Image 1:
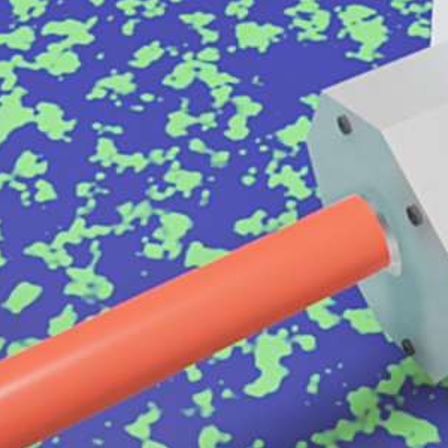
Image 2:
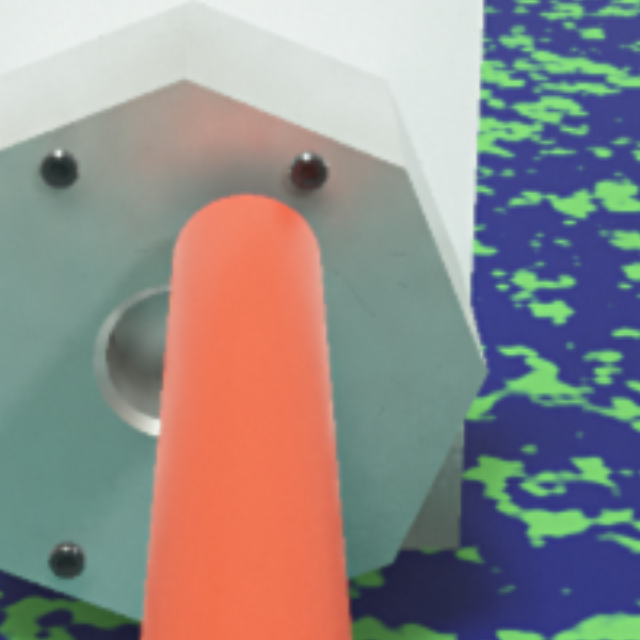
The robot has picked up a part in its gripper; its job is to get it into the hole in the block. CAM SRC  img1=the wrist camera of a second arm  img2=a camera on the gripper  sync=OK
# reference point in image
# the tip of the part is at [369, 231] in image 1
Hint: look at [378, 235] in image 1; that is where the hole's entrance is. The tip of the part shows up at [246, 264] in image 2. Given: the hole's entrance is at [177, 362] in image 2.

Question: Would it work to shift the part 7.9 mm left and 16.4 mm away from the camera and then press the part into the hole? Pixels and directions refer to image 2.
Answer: Yes. It's already straight, so go ahead.
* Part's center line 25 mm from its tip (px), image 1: [267, 281]
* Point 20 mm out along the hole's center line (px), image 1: [303, 270]
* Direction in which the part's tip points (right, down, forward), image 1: [0.86, -0.42, 0.30]
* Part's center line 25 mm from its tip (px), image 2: [246, 354]
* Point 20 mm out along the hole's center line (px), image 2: [171, 431]
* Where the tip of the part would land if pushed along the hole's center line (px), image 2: [247, 242]
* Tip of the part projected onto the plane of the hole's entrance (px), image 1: [398, 218]

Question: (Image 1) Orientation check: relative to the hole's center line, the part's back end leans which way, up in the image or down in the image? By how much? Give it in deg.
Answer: 1° down

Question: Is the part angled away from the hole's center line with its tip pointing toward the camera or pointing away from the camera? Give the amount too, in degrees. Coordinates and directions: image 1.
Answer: 1° toward

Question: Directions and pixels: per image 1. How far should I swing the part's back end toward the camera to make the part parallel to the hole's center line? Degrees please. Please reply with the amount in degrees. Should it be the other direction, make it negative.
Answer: 1
